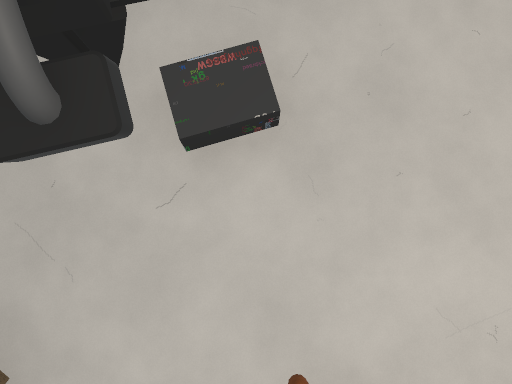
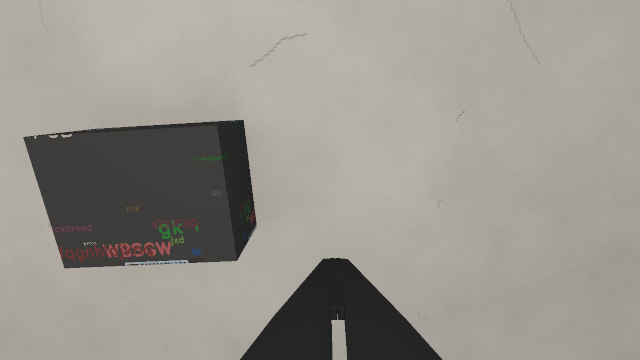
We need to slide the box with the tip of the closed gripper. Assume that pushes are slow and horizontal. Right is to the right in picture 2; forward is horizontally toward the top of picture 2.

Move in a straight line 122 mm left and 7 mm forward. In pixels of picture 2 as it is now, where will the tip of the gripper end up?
[50, 244]

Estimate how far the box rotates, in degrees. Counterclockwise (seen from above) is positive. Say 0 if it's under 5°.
0

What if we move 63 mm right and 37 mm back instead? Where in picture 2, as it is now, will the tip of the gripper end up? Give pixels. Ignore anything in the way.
[474, 337]
